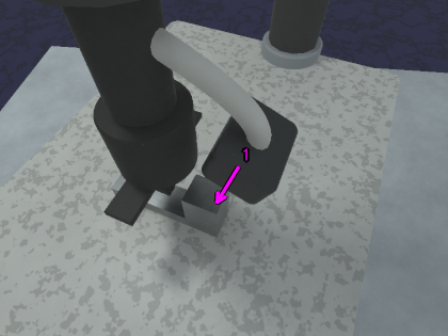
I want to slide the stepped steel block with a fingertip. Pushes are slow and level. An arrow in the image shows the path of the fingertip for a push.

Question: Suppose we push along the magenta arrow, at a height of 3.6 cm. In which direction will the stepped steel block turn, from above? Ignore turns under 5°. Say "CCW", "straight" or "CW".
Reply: CW
